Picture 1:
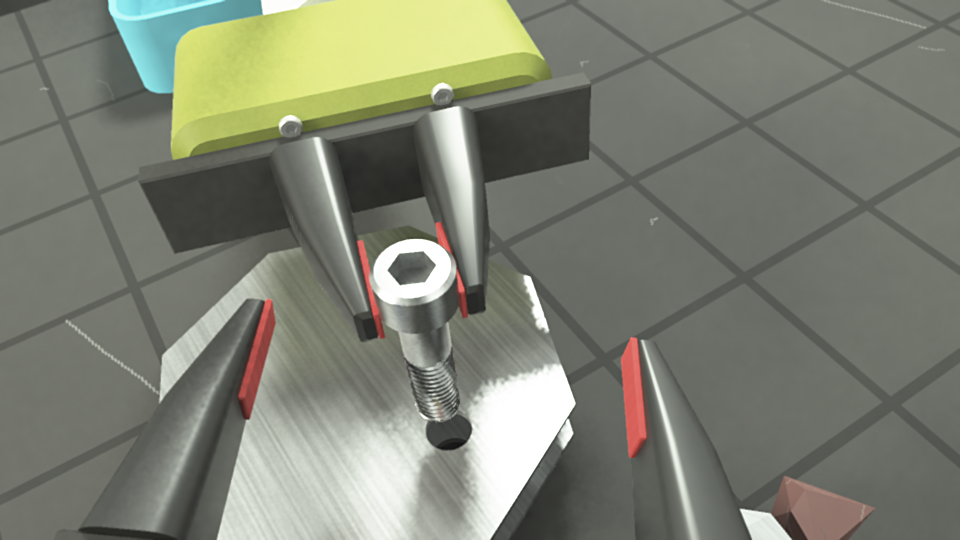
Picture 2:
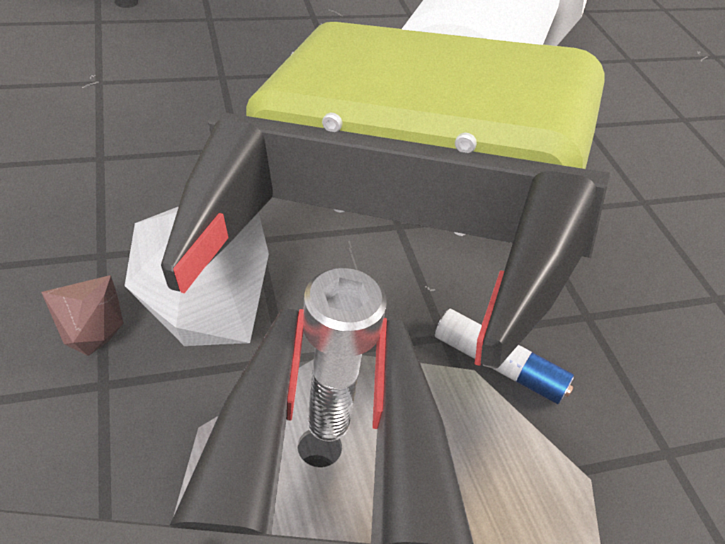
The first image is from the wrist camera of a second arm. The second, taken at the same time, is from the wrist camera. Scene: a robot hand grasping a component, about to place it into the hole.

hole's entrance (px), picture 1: (448, 429)
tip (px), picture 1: (438, 403)
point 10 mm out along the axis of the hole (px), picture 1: (444, 406)
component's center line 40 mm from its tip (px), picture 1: (415, 287)
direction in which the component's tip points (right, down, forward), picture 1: [0.07, 0.65, 0.76]
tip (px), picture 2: (328, 423)
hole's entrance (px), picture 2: (319, 446)
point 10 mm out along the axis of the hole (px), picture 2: (322, 425)
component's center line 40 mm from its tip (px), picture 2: (343, 313)
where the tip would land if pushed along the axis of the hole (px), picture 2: (325, 448)
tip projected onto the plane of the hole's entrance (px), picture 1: (443, 429)

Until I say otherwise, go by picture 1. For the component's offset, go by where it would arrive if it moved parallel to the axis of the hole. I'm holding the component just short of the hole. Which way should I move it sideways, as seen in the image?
Right.

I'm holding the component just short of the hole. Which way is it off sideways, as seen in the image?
Left.

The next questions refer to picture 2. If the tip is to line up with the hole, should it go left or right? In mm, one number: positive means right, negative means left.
-1.3
